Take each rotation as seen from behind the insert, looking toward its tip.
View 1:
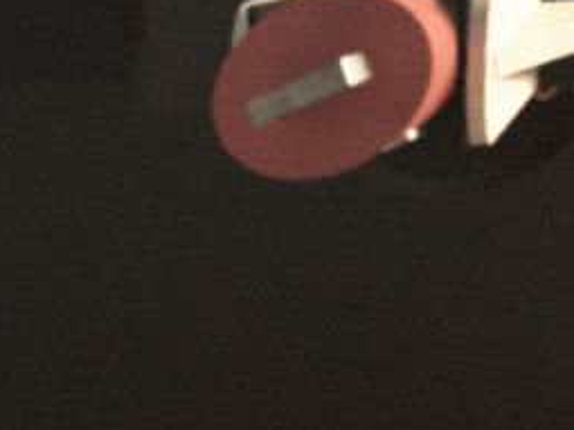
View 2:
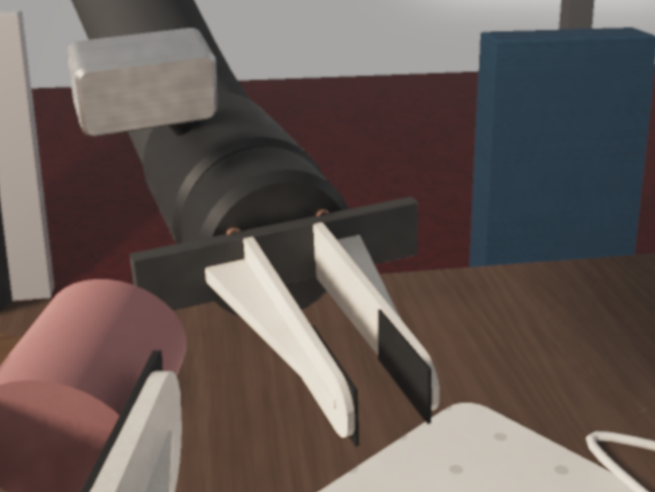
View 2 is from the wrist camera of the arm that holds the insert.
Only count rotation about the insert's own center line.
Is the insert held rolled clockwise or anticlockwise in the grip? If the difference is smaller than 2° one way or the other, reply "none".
clockwise
